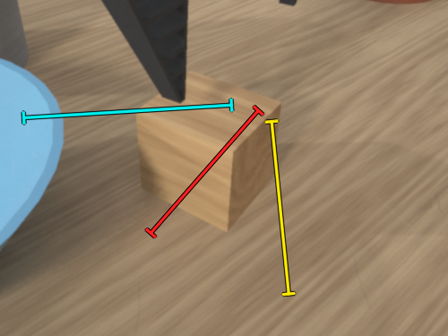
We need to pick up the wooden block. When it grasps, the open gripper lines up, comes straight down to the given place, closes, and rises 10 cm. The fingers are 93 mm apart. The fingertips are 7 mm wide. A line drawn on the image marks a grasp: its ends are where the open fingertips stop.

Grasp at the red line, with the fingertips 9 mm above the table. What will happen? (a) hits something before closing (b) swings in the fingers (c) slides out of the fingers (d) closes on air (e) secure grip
e
